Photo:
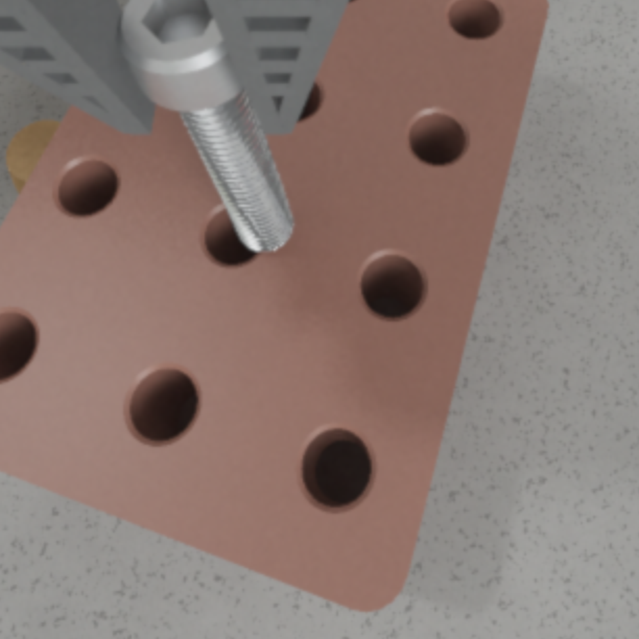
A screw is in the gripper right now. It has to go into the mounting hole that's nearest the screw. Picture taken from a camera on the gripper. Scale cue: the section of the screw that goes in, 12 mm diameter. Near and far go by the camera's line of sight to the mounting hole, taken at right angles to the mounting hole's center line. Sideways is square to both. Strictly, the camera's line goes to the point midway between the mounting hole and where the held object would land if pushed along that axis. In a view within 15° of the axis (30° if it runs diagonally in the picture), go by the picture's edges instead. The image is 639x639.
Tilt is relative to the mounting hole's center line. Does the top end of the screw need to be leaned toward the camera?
Yes
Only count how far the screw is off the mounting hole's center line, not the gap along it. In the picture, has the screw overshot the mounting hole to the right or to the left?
It has overshot to the right.
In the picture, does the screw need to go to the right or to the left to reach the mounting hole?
It needs to go to the left.
